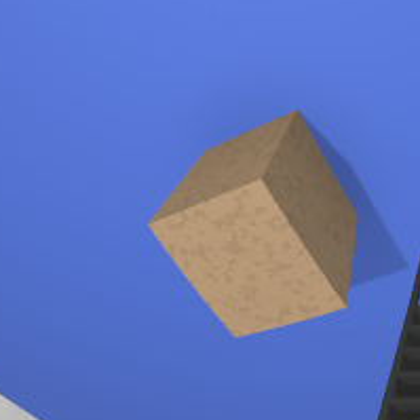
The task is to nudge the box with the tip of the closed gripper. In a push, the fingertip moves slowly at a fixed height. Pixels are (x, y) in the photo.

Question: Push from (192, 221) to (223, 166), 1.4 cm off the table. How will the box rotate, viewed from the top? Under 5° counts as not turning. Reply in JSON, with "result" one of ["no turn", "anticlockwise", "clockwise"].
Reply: {"result": "clockwise"}
